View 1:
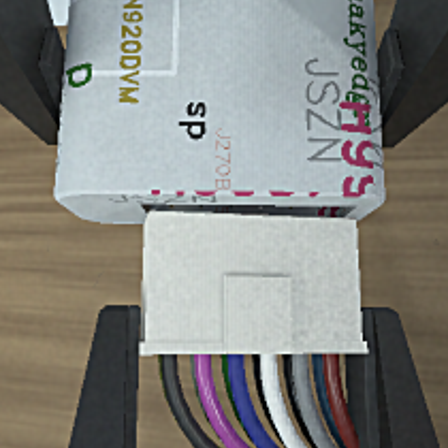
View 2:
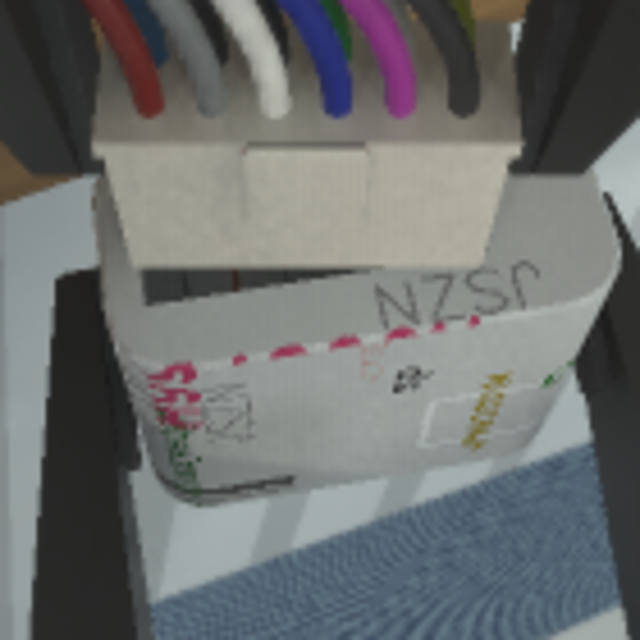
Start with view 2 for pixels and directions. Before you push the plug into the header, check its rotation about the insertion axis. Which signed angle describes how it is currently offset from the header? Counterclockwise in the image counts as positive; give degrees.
-10.6°

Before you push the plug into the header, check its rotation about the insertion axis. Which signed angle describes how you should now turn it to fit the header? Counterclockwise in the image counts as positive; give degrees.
+10.6°

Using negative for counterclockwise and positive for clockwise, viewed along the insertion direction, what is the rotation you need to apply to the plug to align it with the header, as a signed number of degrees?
-10.6°
